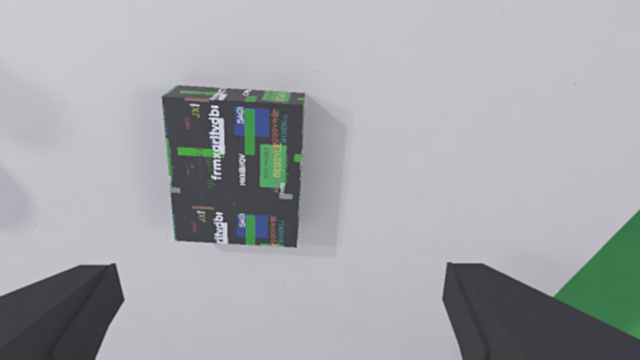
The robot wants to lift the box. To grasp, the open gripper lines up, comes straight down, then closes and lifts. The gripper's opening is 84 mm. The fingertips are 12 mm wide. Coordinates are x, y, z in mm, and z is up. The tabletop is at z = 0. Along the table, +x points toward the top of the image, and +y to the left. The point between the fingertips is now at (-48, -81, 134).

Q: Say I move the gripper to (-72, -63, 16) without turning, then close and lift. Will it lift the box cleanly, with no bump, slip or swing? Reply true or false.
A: false
